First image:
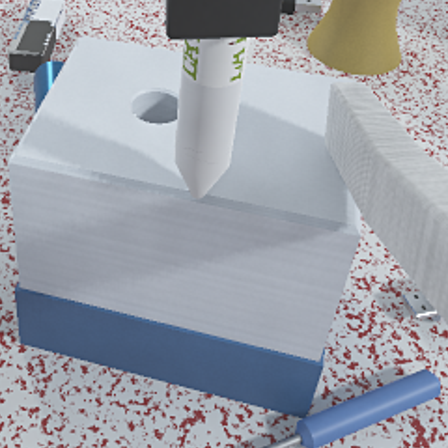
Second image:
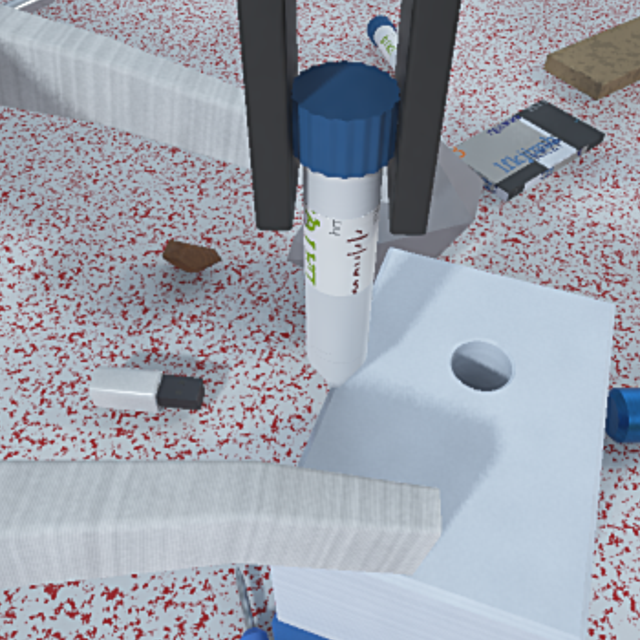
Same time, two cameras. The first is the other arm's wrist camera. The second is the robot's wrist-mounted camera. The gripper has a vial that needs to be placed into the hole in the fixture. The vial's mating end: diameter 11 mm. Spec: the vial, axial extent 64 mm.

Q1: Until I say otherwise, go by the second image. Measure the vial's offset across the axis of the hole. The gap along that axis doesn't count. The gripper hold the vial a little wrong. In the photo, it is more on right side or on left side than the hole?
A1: Left side
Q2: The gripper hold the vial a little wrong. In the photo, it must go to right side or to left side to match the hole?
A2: Right side
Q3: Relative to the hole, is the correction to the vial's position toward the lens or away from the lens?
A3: Away from the lens
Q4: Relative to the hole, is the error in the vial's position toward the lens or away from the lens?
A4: Toward the lens
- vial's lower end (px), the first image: [197, 193]
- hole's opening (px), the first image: [157, 105]
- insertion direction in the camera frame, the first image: [-0.02, 0.81, 0.59]
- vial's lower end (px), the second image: [335, 382]
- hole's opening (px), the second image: [481, 363]
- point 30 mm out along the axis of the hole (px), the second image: [513, 257]
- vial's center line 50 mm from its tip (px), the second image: [342, 176]
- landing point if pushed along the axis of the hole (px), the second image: [335, 382]
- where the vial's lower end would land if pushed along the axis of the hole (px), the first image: [197, 194]
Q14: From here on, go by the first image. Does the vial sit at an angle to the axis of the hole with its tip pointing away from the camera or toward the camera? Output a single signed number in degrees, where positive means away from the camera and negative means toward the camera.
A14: 0
